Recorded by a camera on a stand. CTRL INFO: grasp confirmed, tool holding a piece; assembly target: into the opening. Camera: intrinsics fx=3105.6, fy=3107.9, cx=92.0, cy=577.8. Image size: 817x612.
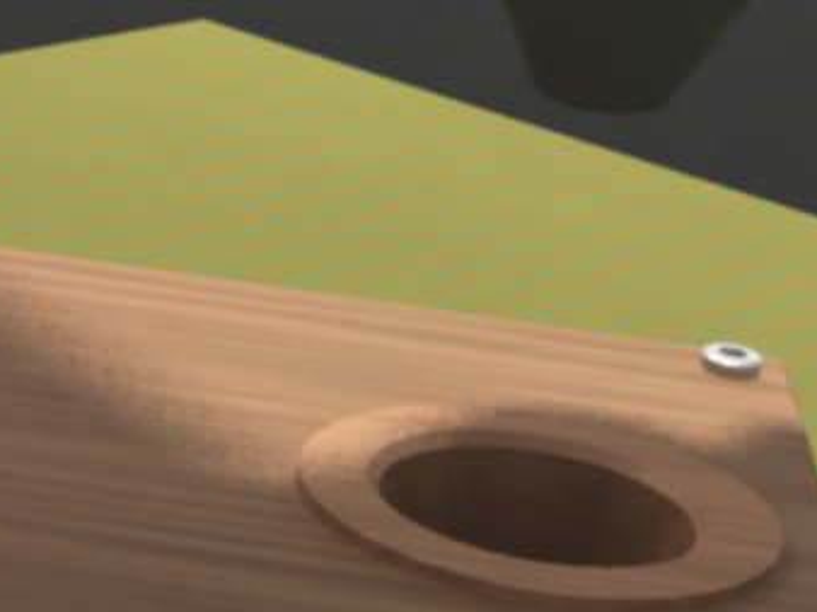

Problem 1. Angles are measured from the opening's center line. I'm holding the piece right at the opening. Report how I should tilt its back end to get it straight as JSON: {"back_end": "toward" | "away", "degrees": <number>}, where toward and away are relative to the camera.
{"back_end": "away", "degrees": 8.7}
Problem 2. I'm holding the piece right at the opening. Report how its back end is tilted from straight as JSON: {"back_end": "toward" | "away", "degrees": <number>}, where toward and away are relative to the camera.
{"back_end": "toward", "degrees": 8.7}
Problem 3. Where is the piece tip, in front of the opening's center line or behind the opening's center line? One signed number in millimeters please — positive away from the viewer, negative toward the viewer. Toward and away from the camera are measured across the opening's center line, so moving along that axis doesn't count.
-1
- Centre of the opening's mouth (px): [539, 495]
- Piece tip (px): [602, 84]
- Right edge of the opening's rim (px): [699, 523]
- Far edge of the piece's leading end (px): [607, 56]
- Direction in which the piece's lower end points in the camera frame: [-0.07, 0.84, 0.54]
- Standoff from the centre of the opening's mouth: 31 mm
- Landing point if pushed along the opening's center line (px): [525, 497]
